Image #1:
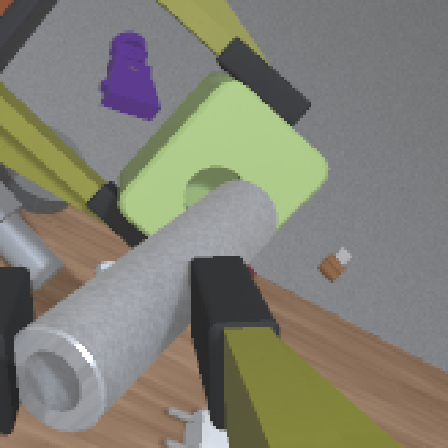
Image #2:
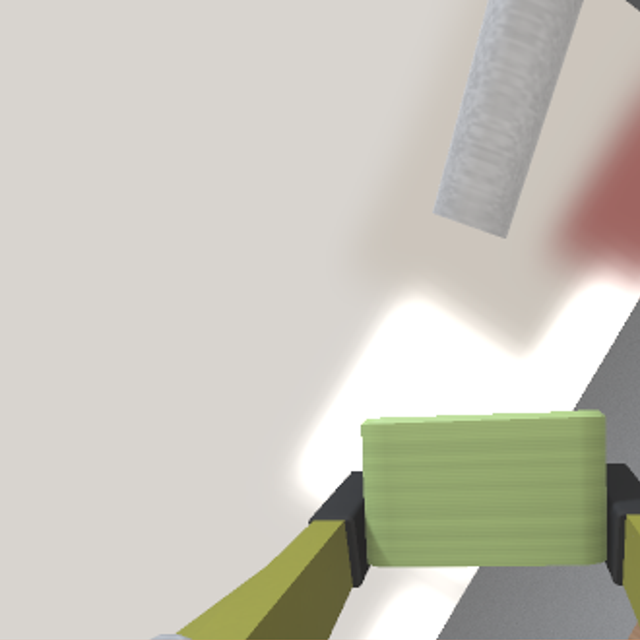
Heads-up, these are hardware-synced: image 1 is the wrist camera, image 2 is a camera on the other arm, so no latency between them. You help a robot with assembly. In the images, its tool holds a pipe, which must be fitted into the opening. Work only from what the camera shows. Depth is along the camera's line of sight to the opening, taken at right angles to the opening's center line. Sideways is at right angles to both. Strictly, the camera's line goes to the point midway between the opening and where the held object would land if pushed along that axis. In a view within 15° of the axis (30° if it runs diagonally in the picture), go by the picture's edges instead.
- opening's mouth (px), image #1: [215, 197]
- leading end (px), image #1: [240, 216]
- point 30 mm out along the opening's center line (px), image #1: [235, 237]
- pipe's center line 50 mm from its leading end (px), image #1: [109, 331]
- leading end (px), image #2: [469, 226]
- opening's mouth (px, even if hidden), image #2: [497, 415]
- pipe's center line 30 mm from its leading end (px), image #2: [530, 18]
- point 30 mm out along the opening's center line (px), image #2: [492, 249]
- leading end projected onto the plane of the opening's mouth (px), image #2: [475, 415]
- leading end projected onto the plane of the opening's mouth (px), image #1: [216, 175]
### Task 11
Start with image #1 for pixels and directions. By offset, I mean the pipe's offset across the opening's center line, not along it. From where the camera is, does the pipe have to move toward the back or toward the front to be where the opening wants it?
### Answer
back
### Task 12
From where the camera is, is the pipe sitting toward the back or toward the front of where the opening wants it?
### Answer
front
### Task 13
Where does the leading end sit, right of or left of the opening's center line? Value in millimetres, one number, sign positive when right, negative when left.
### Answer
+3
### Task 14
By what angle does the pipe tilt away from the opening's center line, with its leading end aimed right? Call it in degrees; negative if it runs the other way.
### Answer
+26
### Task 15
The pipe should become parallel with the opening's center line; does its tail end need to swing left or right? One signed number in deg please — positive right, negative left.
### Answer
+26
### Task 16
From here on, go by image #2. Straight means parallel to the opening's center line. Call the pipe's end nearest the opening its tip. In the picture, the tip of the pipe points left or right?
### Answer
left
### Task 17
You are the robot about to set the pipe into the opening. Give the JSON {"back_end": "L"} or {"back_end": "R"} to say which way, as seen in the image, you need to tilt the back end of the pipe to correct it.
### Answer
{"back_end": "L"}
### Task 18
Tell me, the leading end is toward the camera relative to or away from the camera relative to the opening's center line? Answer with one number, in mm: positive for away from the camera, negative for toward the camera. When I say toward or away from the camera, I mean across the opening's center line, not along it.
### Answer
-3
